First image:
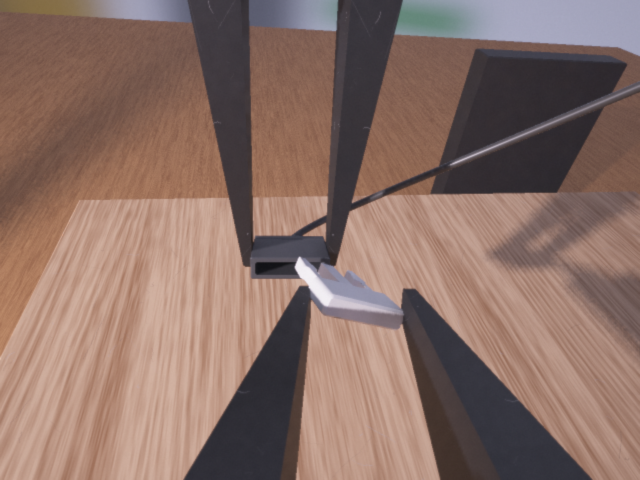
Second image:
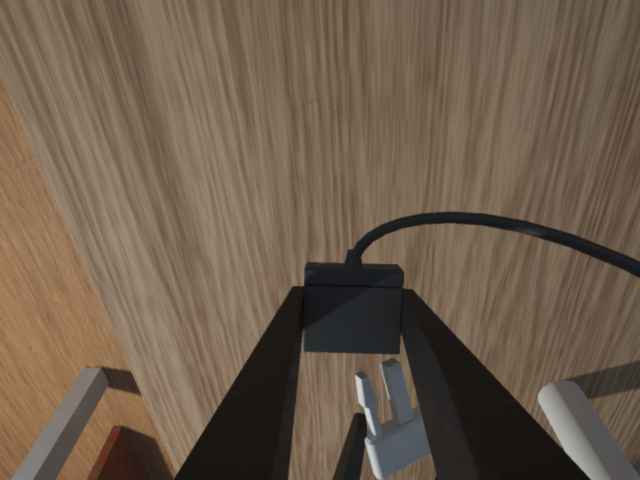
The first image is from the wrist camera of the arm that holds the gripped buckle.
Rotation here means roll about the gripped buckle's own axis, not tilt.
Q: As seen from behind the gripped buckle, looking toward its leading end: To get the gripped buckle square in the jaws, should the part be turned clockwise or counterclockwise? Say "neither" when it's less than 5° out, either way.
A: Counterclockwise
